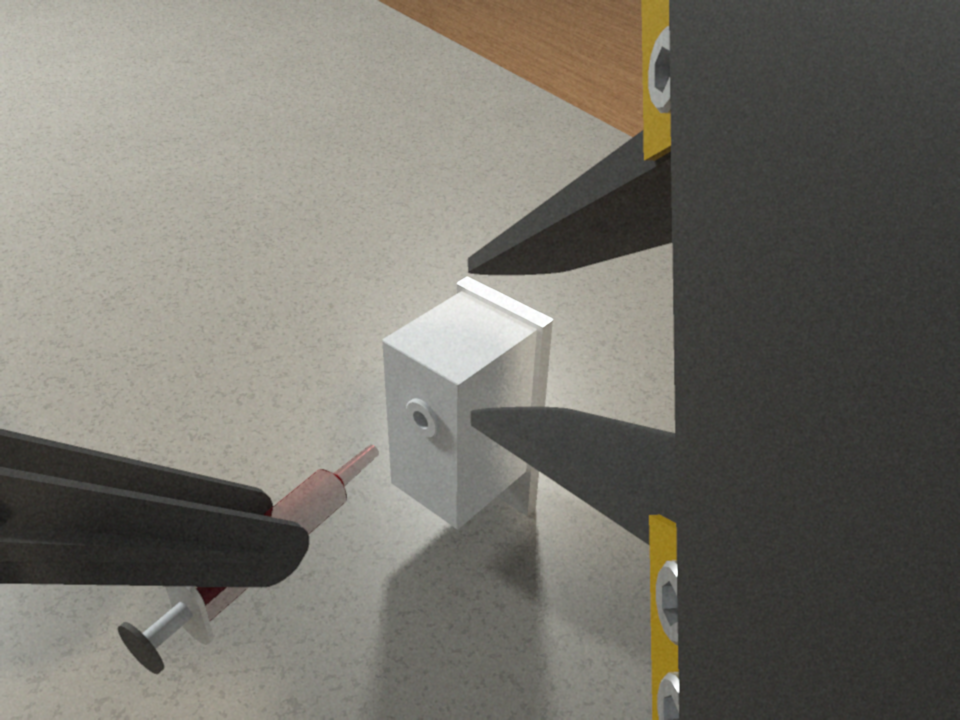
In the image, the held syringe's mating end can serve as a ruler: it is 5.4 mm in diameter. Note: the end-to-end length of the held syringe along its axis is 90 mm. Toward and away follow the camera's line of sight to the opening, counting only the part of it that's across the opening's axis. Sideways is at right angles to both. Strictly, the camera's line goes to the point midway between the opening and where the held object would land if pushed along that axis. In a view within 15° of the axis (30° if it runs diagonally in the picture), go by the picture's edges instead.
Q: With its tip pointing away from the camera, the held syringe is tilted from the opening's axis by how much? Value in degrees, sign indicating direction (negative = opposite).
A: 3
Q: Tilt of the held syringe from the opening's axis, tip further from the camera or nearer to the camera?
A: further
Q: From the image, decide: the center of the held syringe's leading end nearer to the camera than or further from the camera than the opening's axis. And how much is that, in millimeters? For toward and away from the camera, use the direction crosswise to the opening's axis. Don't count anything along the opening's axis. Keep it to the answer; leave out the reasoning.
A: further, 7.2 mm
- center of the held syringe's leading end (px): [374, 450]
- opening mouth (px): [420, 419]
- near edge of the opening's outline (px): [425, 416]
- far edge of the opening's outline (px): [416, 423]
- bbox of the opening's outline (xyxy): [413, 410, 428, 428]
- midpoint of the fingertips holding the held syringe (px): [281, 539]
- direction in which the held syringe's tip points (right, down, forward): [0.58, -0.49, 0.65]
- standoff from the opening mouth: 16.3 mm
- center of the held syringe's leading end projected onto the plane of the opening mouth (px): [409, 424]
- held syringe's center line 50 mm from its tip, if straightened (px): [246, 540]
